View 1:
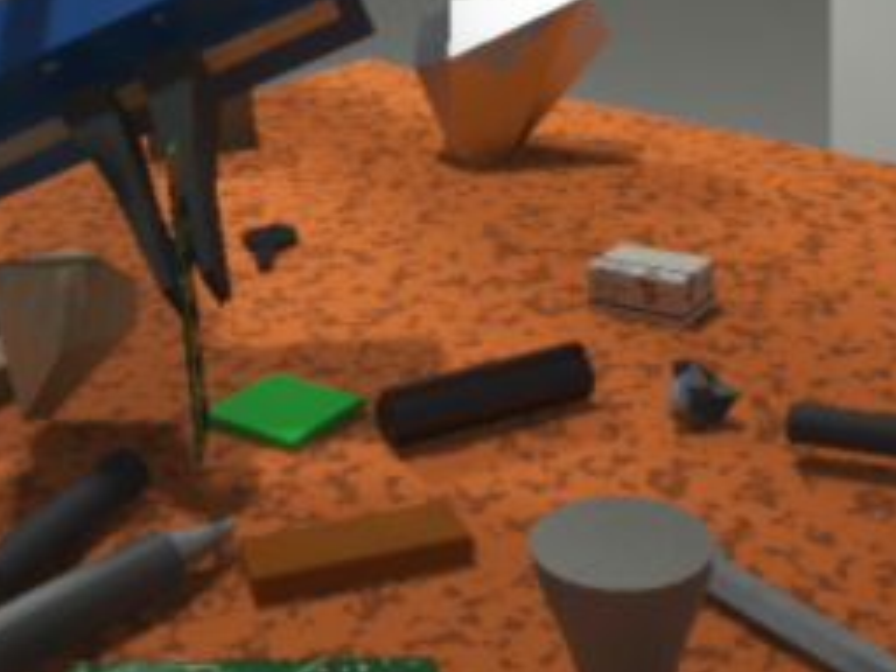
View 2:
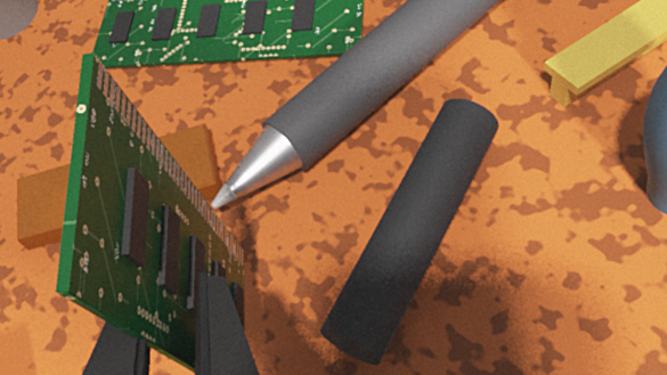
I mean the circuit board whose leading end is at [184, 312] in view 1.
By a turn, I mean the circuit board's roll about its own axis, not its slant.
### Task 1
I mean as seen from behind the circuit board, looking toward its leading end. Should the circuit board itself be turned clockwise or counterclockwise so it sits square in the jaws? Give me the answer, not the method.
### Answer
Clockwise
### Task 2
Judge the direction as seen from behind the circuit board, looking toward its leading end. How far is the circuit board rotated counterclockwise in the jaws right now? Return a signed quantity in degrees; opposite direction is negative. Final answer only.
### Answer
18.7
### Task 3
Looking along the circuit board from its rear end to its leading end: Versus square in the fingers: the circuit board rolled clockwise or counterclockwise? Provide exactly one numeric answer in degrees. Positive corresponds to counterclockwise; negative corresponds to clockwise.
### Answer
18.7
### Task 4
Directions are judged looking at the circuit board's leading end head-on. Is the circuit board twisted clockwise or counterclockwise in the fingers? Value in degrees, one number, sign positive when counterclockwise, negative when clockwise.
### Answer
-18.7
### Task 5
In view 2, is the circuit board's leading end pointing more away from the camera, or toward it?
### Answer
Away
